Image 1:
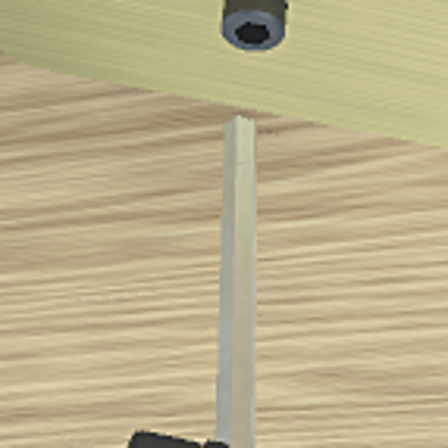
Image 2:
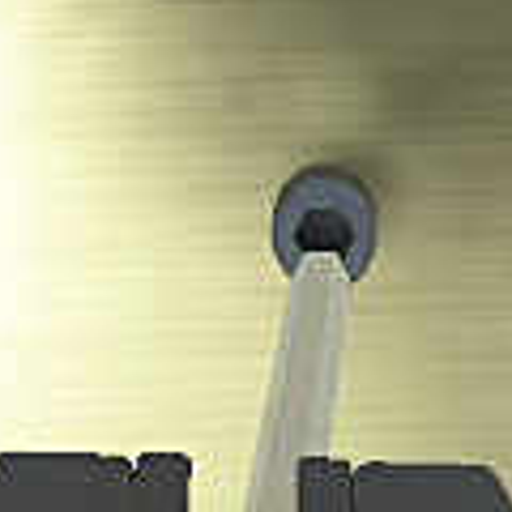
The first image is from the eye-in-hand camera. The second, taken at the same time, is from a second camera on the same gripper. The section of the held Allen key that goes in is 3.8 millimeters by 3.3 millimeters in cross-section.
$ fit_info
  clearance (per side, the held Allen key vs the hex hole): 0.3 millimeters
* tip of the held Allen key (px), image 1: [240, 125]
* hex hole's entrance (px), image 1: [252, 33]
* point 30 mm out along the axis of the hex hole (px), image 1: [229, 264]
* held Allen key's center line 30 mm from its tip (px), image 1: [236, 379]
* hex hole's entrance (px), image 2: [324, 237]
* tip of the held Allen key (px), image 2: [321, 276]
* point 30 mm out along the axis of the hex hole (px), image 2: [314, 405]
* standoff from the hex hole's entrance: 12.4 mm
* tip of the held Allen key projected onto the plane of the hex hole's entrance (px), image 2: [324, 220]
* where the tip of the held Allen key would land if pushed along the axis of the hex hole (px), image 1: [249, 39]
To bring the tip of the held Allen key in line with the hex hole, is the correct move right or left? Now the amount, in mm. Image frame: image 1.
right, 0.3 mm
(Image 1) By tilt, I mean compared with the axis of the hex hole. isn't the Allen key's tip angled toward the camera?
no
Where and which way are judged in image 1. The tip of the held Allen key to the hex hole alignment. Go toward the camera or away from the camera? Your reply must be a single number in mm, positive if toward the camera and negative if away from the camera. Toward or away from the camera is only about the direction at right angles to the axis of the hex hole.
1.1
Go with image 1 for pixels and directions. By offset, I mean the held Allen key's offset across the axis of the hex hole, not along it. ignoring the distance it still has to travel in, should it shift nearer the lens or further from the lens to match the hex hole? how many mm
nearer the lens, 1.1 mm
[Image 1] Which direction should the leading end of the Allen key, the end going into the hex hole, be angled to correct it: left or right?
right
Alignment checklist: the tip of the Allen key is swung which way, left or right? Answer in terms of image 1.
left
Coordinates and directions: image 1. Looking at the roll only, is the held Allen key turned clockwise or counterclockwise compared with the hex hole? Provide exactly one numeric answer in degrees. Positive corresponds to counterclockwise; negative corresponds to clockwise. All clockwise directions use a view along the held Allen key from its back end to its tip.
-4
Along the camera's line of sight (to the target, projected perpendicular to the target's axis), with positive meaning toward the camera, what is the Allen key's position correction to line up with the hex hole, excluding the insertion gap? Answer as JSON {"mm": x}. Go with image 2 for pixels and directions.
{"mm": -1.1}
